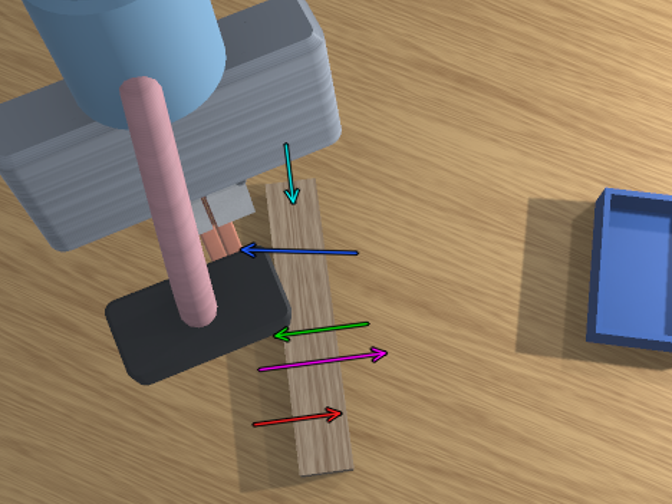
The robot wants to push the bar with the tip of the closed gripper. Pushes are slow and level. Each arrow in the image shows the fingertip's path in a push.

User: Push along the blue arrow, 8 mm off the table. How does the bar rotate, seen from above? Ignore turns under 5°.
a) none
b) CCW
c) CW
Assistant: b
